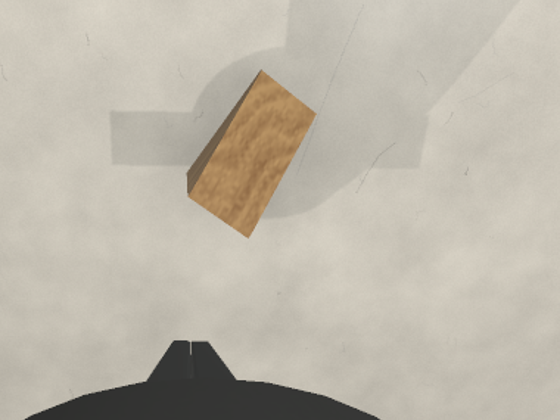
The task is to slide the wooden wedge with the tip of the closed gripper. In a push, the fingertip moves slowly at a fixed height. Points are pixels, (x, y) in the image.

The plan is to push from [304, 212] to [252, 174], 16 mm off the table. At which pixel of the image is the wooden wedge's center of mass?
[241, 164]

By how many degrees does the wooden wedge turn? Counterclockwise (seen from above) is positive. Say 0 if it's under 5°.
0
